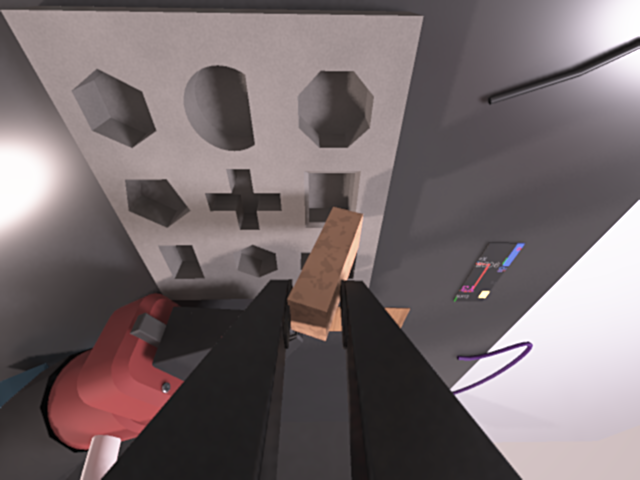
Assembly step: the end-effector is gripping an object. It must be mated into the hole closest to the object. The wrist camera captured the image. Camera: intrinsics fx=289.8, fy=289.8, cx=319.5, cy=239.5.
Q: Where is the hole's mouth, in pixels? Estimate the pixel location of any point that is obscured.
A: x=330, y=201
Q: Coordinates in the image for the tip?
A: x=346, y=227
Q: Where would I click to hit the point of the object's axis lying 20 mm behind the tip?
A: x=332, y=260
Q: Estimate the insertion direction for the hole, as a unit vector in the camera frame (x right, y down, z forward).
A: [-0.03, -0.67, 0.74]
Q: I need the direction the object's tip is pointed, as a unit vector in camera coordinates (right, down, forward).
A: [0.33, -0.68, 0.65]
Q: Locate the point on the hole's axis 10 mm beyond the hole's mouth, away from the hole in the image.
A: x=332, y=214
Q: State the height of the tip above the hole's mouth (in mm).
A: 12.5 mm
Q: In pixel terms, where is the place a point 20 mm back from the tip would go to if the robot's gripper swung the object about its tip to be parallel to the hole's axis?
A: x=351, y=259
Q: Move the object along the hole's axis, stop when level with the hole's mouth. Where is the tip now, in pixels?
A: x=343, y=211
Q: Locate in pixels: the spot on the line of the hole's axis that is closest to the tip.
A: x=332, y=218
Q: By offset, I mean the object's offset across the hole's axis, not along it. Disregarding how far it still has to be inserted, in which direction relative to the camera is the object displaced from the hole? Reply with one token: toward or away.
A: away
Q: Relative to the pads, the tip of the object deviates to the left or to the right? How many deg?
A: right, 19°
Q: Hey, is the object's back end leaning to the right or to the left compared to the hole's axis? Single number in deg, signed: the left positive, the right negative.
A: 21
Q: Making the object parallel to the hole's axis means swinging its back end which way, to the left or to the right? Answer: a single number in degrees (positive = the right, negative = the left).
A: 21
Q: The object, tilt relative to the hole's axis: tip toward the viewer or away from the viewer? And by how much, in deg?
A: toward, 1°
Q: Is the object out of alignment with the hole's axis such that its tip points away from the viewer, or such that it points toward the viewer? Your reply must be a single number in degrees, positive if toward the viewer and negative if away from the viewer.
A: 1
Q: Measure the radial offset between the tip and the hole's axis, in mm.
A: 8.4 mm
